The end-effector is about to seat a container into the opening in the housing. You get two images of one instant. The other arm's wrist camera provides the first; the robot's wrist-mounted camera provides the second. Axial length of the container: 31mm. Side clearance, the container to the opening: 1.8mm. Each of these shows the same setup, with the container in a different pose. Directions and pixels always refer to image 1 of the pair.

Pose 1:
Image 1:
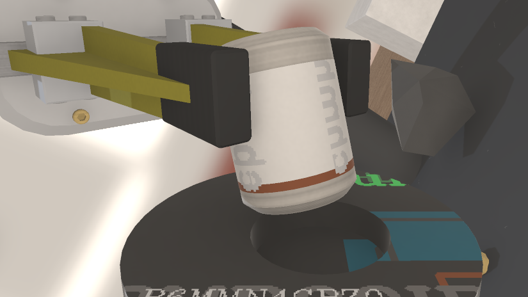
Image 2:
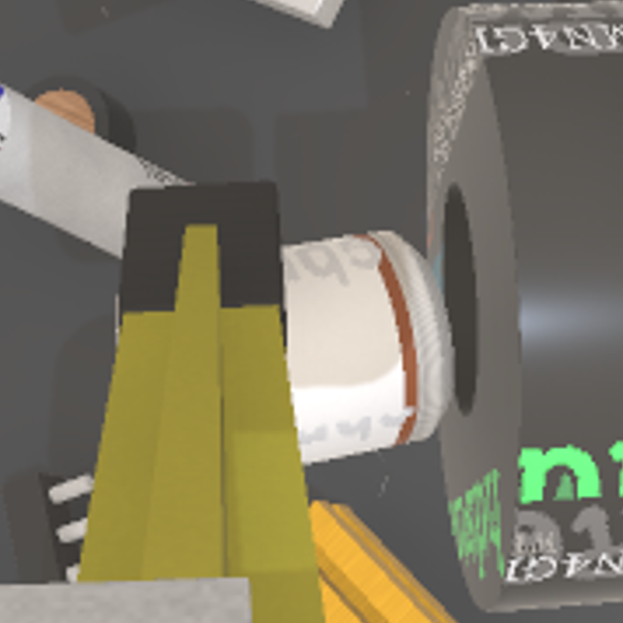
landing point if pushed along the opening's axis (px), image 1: x=301, y=220

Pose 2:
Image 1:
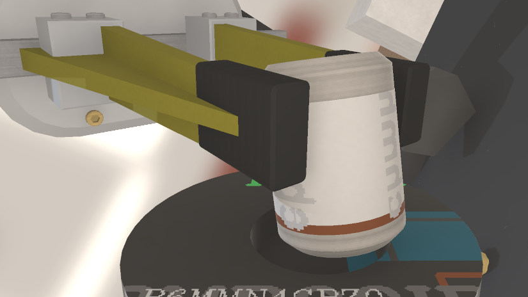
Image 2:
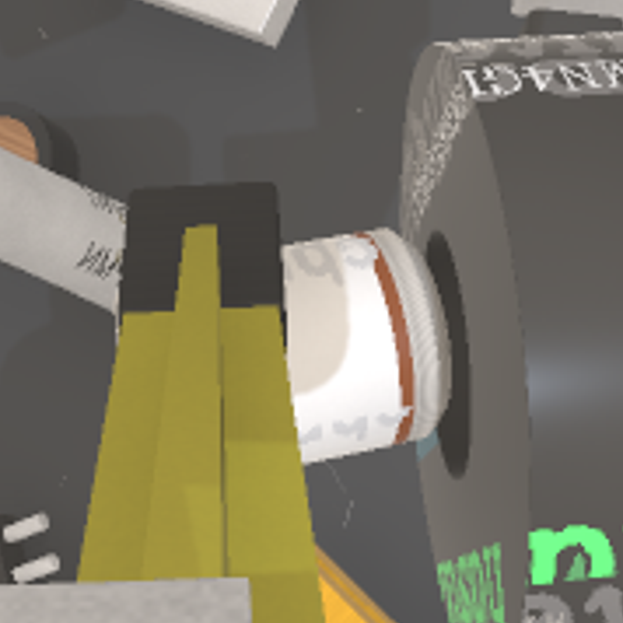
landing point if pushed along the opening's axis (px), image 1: x=341, y=241

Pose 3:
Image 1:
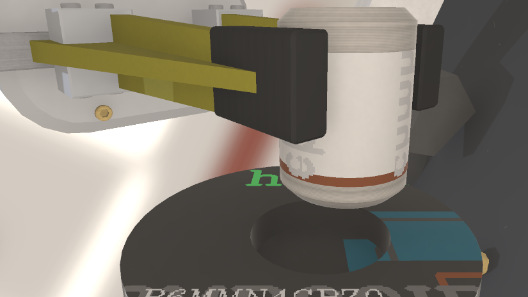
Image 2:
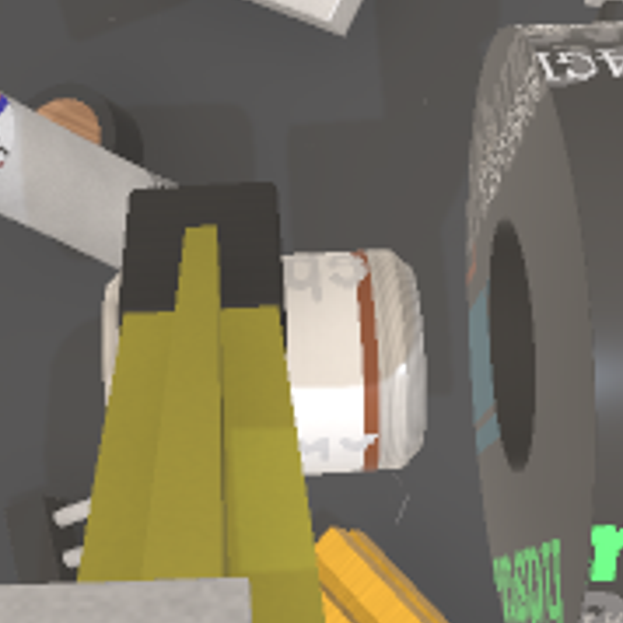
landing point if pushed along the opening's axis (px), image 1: x=340, y=231

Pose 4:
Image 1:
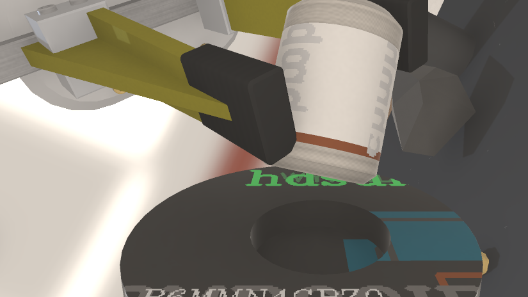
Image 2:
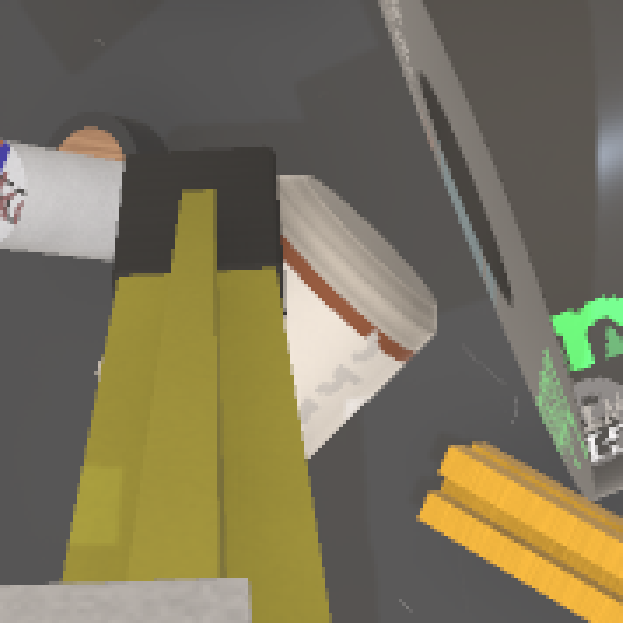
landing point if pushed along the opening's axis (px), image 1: x=313, y=226
